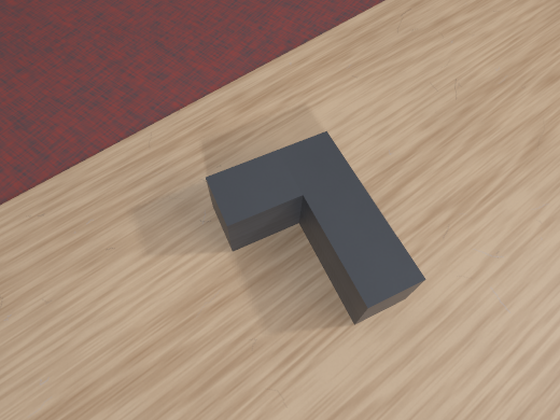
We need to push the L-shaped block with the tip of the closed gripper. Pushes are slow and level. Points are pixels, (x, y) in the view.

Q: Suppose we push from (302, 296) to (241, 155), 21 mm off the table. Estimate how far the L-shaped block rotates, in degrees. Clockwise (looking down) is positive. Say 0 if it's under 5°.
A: 45
